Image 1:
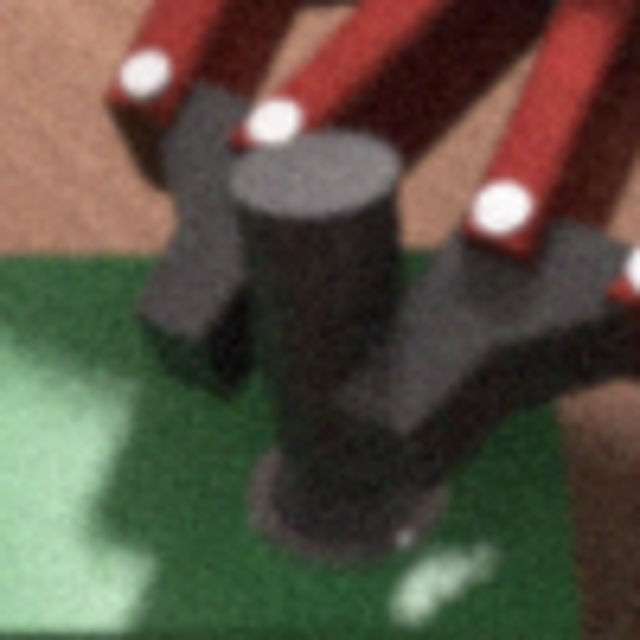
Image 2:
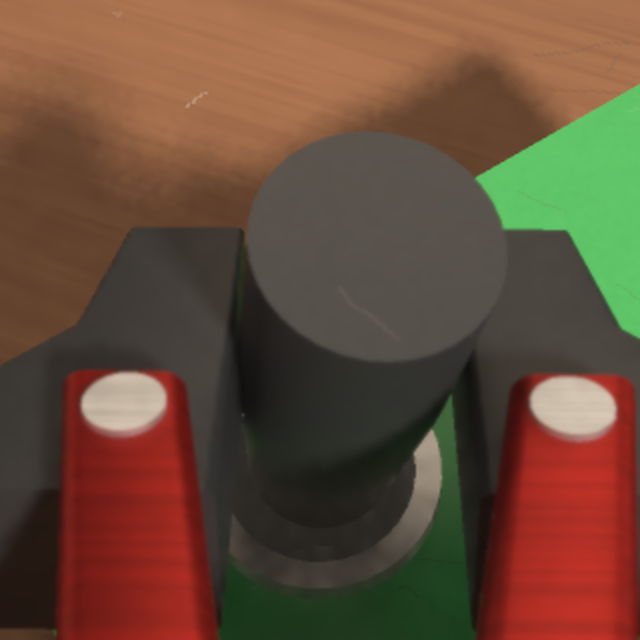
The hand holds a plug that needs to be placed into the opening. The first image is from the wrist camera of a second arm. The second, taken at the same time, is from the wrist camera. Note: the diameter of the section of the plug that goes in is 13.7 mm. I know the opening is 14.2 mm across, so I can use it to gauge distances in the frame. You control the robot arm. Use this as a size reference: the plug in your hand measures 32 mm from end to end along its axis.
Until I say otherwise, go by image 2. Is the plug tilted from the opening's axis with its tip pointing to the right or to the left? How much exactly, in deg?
left, 6 degrees
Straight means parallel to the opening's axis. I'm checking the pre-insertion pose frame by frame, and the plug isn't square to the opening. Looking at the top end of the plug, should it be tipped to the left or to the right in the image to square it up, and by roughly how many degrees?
To the left, about 6°
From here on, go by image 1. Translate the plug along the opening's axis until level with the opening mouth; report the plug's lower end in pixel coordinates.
[344, 490]
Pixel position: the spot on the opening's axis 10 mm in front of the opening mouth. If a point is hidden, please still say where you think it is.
[342, 408]
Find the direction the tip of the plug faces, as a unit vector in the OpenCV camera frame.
[0.11, 0.86, 0.50]
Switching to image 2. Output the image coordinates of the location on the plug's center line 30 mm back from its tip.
[374, 254]
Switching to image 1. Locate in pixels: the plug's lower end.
[344, 475]
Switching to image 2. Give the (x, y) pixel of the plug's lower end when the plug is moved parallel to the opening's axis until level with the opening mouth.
[319, 467]
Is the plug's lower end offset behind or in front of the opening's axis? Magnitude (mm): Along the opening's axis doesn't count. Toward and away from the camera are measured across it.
0.0 mm
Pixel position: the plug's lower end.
[319, 456]
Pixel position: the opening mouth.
[318, 467]
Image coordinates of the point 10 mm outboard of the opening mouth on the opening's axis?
[317, 402]
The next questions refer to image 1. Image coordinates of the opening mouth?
[345, 490]
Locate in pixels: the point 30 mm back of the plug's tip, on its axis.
[315, 188]
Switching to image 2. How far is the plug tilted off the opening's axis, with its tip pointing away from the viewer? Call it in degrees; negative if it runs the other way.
+4
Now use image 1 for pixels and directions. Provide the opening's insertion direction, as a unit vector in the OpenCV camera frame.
[0.06, 0.79, 0.61]
